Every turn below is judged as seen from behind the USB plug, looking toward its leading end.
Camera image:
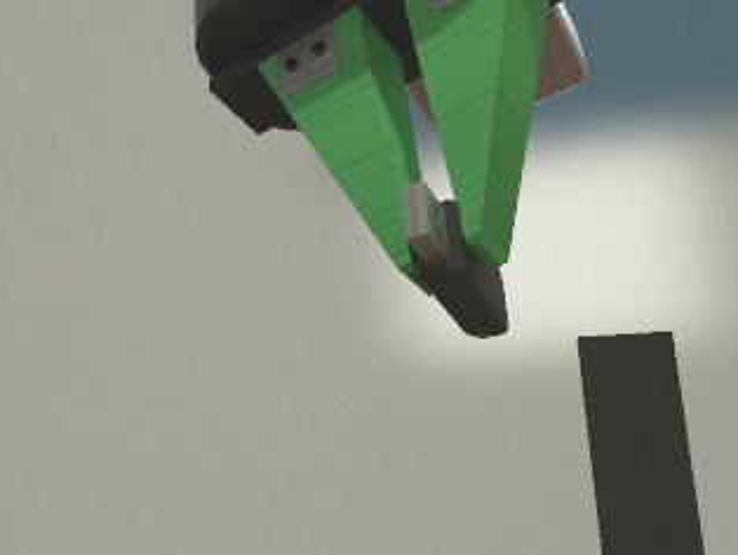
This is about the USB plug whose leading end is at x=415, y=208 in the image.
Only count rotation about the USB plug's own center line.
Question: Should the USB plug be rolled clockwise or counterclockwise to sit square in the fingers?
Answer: clockwise
